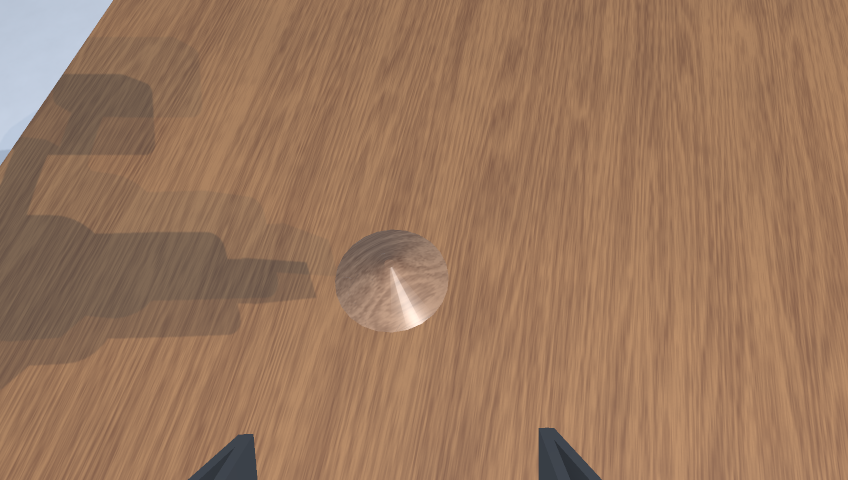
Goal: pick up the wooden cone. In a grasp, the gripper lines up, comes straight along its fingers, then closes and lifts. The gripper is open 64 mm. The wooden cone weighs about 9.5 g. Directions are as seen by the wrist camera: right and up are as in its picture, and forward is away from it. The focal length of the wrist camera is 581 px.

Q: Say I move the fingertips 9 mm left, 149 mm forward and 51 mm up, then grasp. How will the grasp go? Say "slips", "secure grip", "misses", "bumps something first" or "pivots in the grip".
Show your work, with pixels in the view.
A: Open fingertips: (325, 240) and (458, 236)
Their height above the table: 24 mm
Way in: clear.
Between the pads: nothing. They close 5 mm to the side of it.
Answer: misses

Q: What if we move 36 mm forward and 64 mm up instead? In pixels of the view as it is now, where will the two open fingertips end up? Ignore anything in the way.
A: (292, 195) and (513, 188)

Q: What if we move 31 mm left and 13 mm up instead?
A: (119, 406) and (400, 400)
